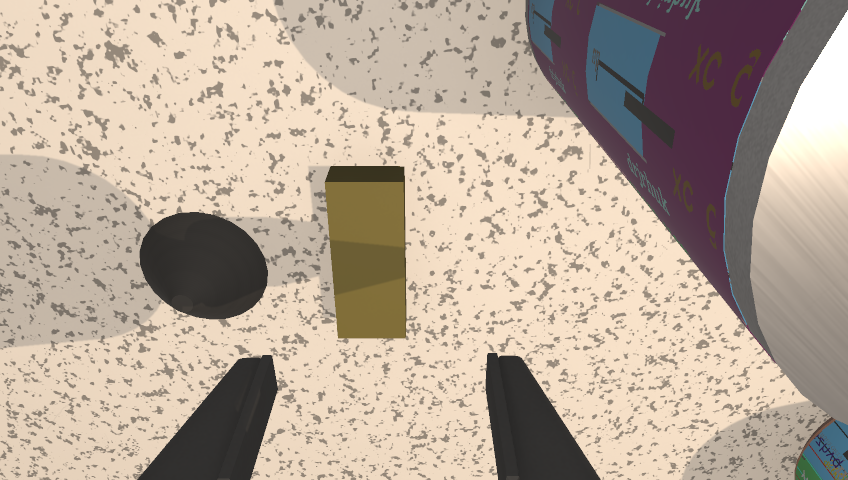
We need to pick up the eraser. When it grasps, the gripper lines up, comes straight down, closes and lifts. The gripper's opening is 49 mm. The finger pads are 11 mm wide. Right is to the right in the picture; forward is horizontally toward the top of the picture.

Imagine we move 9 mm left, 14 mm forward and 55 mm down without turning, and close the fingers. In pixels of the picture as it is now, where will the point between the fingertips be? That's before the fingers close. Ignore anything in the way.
(360, 211)

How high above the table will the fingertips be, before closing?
8 mm

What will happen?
It's held firmly, and lifts cleanly.

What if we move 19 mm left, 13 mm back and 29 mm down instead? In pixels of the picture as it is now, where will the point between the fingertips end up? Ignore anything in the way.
(323, 335)

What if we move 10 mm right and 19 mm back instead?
(425, 428)

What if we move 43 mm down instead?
(389, 272)

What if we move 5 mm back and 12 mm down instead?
(384, 352)
